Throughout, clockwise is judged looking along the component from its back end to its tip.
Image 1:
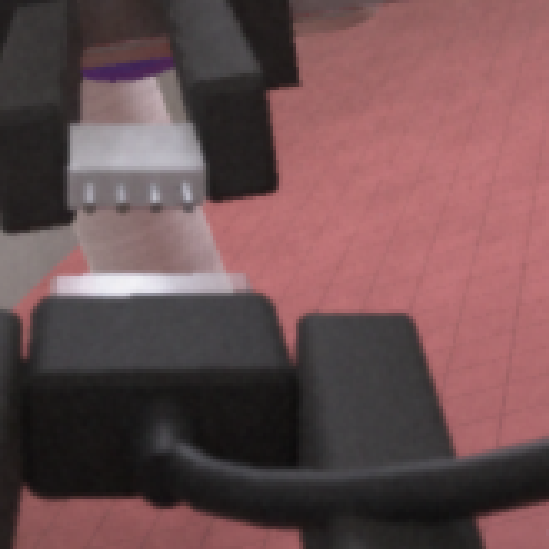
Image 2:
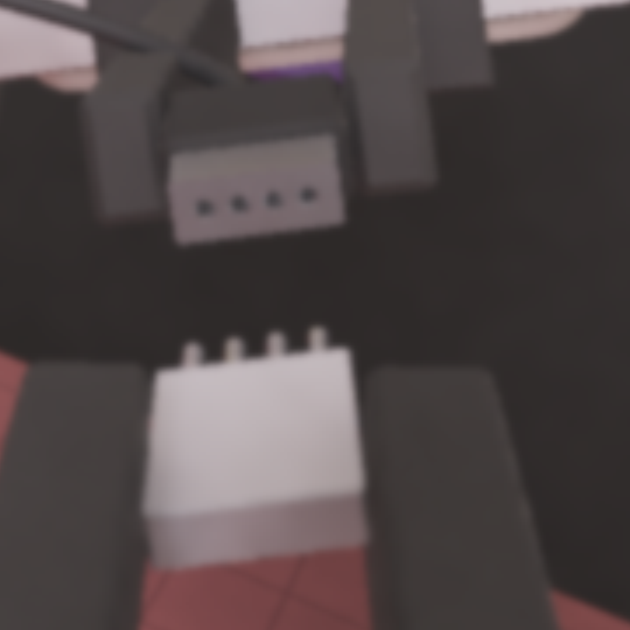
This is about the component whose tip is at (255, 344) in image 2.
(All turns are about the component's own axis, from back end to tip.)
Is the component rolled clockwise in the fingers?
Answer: No
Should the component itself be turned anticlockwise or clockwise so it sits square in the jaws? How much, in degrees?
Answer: Clockwise, 8 degrees
